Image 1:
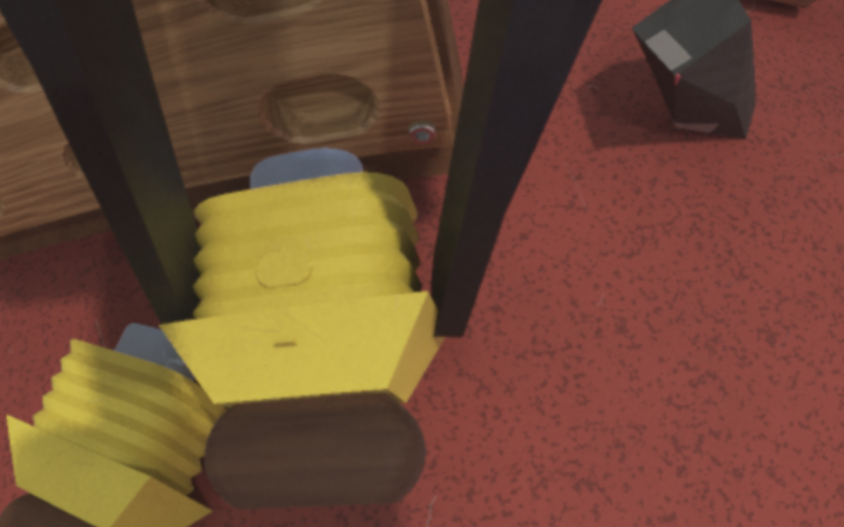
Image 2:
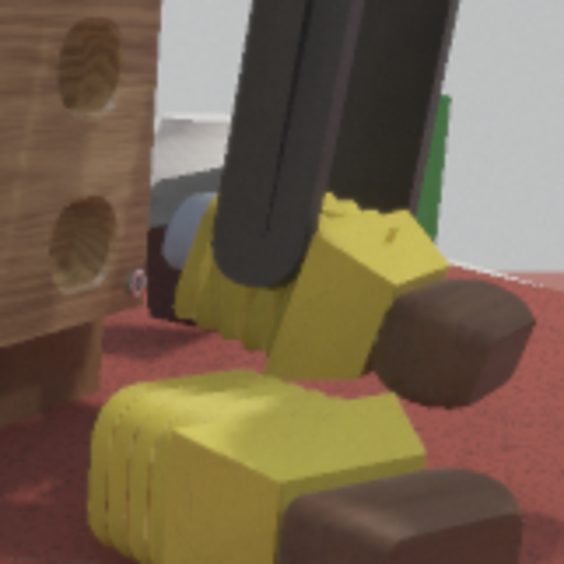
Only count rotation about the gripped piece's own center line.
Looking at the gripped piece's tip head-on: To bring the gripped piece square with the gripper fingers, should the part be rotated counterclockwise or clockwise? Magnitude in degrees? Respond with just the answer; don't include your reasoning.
counterclockwise, 14 degrees

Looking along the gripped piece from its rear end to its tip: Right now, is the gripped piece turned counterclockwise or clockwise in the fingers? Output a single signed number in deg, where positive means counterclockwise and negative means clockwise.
14

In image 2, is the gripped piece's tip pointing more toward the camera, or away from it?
away

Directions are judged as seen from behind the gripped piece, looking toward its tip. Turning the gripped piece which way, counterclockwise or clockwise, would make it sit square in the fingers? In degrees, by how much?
clockwise, 14 degrees
